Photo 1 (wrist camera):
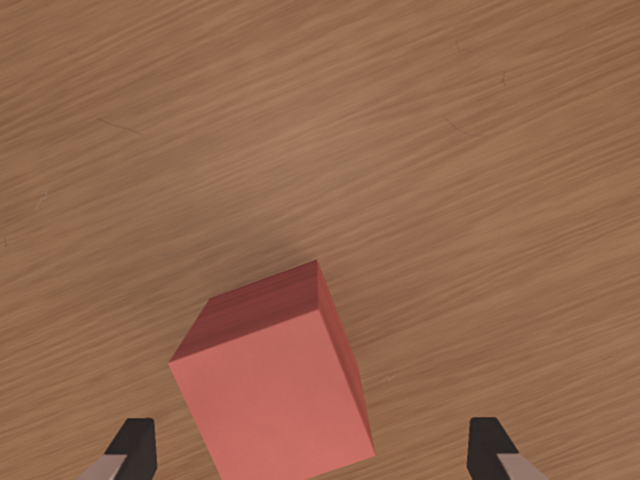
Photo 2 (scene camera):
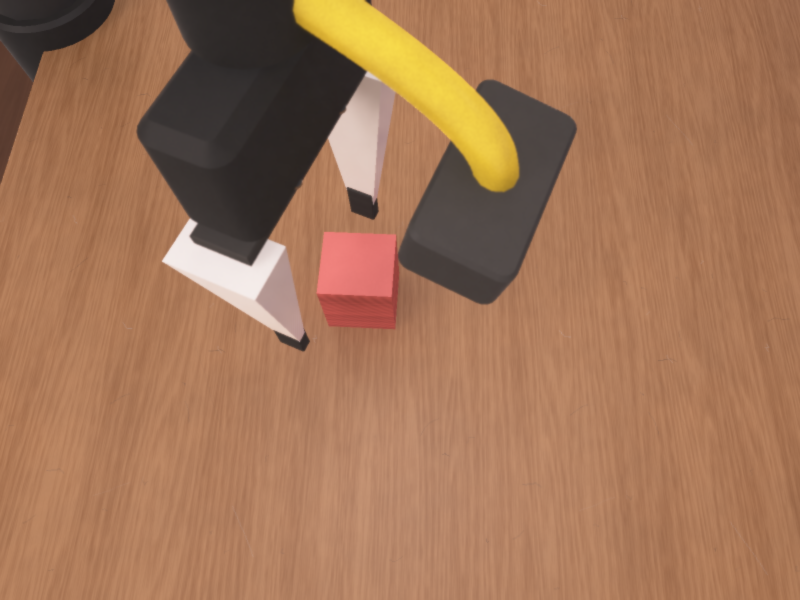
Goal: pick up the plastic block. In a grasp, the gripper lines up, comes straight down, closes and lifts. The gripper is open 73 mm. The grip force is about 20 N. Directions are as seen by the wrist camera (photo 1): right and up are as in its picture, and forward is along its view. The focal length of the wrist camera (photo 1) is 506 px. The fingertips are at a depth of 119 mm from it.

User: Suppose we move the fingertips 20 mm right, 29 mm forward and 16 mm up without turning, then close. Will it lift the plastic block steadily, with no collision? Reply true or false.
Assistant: false

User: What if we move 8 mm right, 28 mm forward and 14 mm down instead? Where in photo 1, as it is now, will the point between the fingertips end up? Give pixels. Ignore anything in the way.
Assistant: [341, 452]

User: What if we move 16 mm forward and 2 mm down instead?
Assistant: [313, 428]

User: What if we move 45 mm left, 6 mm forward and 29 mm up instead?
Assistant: [128, 316]
